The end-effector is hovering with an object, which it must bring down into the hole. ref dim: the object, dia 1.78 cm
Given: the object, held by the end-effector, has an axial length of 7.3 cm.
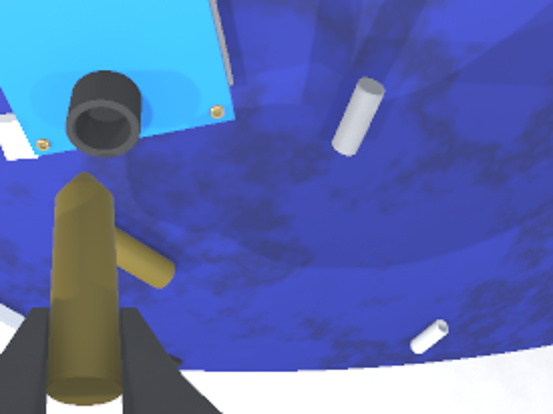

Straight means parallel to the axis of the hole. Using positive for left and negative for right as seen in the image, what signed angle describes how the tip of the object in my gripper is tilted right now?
6°

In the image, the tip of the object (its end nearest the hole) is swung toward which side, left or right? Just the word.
left

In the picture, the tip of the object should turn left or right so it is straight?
right

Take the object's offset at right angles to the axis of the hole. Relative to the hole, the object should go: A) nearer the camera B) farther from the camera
A

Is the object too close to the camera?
No.

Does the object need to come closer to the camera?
Yes.

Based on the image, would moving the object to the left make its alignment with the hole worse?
Yes

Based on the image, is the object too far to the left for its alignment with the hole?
Yes
